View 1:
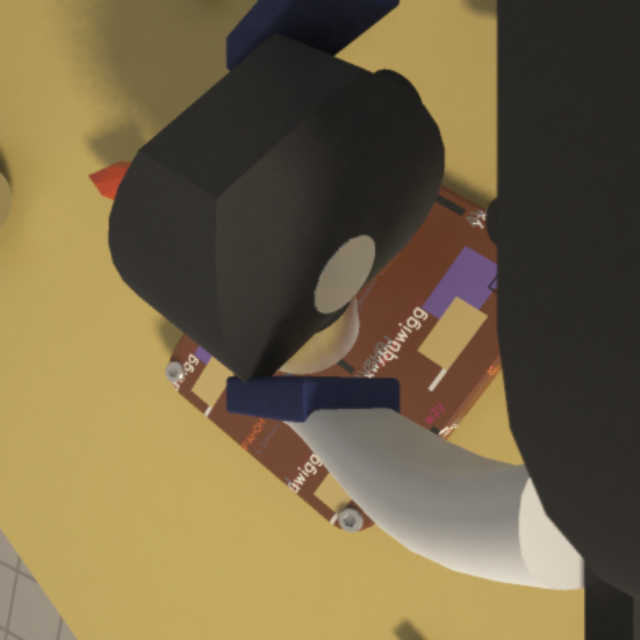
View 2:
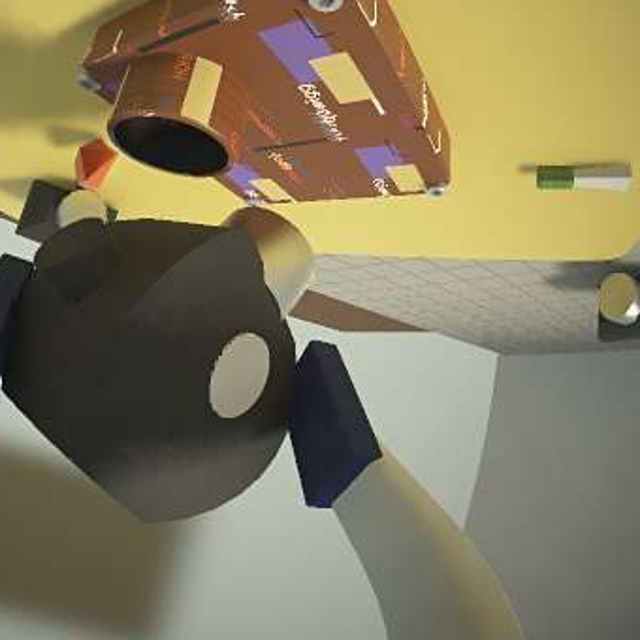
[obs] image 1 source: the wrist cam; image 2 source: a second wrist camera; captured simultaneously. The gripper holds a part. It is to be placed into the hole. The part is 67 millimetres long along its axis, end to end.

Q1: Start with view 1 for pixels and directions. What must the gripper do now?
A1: Tilt the part's rear end 32 degrees down in the image, pivoting on its tip. Move the part 28.1 mm up in the image and 11.4 mm away from the camera. Then push it straight in.
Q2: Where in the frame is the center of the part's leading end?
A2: (304, 329)
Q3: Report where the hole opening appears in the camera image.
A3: (325, 217)
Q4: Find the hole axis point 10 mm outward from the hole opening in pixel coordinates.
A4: (311, 210)
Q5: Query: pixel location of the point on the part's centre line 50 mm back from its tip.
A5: (266, 182)
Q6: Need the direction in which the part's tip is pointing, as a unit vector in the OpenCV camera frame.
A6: [0.28, 0.50, 0.82]
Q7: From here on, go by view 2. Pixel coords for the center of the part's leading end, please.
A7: (271, 247)
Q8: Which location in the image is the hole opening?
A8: (170, 148)
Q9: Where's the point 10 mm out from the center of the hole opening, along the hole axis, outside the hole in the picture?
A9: (159, 184)
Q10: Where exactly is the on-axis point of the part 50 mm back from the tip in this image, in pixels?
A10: (132, 402)
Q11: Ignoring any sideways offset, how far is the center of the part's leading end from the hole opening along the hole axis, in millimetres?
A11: 17.3 mm
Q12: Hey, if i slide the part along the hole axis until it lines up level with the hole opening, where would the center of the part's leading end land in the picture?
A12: (283, 183)
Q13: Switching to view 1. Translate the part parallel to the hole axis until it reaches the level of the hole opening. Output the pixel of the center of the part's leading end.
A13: (329, 332)
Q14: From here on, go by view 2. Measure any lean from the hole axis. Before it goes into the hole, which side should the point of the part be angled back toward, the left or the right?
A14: It should be angled back toward the left.
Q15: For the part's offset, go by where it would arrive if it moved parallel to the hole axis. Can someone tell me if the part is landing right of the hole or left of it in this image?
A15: It's landing right of it.
